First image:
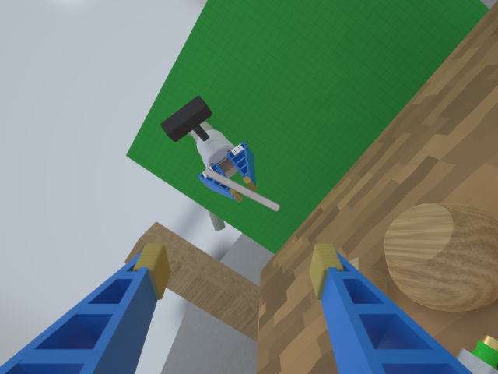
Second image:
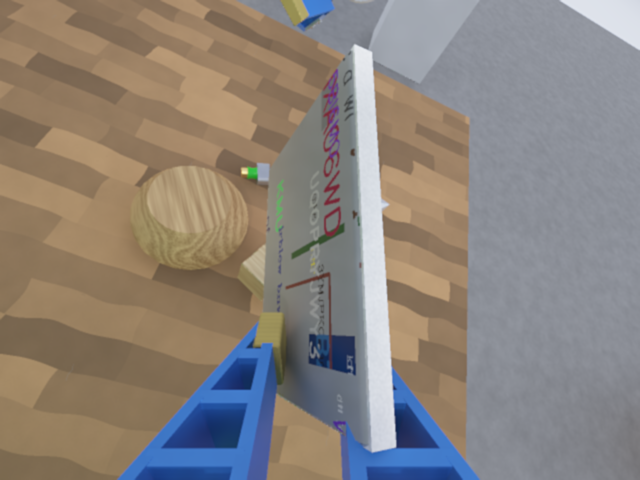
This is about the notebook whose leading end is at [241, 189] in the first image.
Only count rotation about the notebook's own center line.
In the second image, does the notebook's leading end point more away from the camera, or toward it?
Away
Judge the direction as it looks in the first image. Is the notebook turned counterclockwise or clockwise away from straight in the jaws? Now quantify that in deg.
26 degrees counterclockwise
